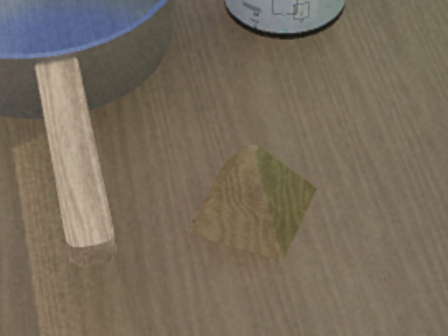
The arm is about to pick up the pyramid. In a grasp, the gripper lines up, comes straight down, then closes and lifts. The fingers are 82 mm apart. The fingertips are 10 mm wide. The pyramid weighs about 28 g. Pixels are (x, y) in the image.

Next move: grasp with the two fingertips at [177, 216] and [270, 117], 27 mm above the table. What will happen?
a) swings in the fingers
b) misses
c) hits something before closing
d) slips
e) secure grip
d
